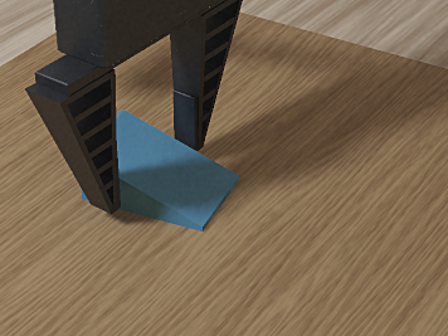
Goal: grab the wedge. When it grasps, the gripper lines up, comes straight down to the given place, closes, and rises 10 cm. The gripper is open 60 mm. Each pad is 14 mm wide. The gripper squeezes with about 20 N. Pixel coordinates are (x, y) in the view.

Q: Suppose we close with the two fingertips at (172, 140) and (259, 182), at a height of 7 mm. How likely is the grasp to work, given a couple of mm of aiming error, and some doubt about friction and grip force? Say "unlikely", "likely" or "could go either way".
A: unlikely
